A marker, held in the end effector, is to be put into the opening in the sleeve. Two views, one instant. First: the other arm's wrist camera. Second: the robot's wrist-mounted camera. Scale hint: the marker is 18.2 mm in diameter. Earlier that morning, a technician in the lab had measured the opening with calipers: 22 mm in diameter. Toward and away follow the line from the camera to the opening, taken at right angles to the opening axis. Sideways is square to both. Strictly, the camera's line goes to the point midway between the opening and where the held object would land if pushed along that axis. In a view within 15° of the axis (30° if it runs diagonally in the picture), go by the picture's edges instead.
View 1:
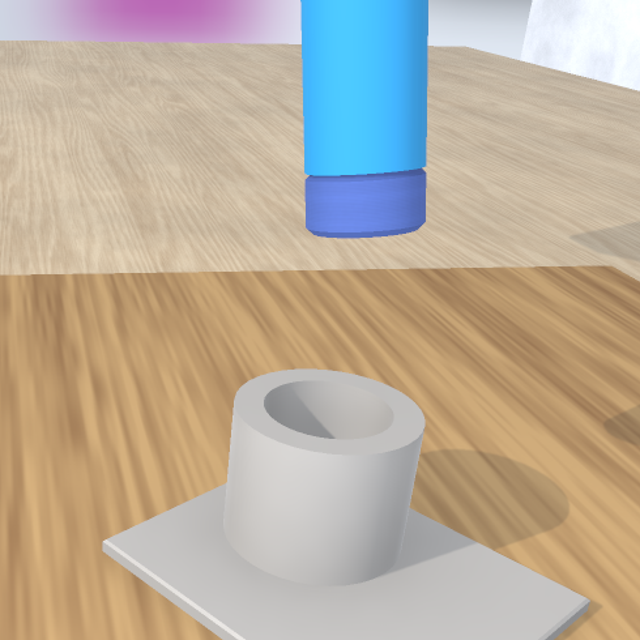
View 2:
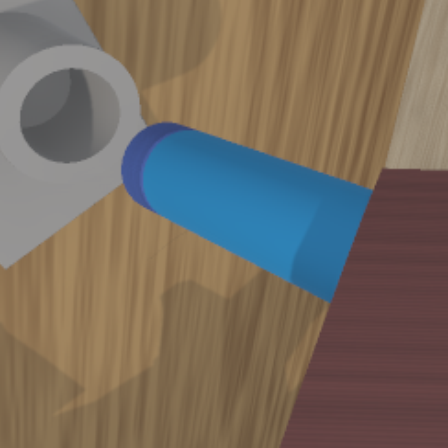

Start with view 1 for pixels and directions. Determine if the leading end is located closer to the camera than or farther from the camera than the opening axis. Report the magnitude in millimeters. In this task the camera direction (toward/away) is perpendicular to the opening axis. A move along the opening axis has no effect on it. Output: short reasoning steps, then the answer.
View 1: leading end at [364, 230], opening at [328, 408]
View 2: leading end at [163, 166], opening at [72, 117]
Let g be the gap along the axis, d the offset away from view 1's camera, and s the offset to the right in view 1
s ≈ 1.8 mm
In view 1 it looks 28.5 mm out along the axis: 0.9 g + 0.44 d = 28.5
In view 2 it looks -2.0 mm across the axis (down is positive): -0.97 d - 0.26 s = -2.0
Solving: g = 30.9 mm, d = 1.6 mm
So: 1.6 mm farther
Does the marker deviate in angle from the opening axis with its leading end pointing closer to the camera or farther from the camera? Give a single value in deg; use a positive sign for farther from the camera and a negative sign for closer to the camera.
-8
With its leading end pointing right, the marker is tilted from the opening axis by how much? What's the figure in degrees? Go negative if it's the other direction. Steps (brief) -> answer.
Leading end at [364, 230]
30 mm back along its center line: [363, 27]
If it were straight, that would be at [394, 27]
The difference has a component of 30.4 px left
At about 7.04 px/mm, that's 30.4 / 7.04 = 4.3 mm
Its rear end leans asin(4.3 / 30) = 8° that way, so its leading end points right
So: 8
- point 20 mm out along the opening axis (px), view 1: [343, 298]
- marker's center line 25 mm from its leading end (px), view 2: [234, 196]
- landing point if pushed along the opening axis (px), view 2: [83, 113]
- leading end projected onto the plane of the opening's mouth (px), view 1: [339, 405]
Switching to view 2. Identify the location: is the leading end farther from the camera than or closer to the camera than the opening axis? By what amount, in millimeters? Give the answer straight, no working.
1.4 mm farther
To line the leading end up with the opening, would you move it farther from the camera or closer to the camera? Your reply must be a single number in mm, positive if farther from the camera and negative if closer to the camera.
-1.4
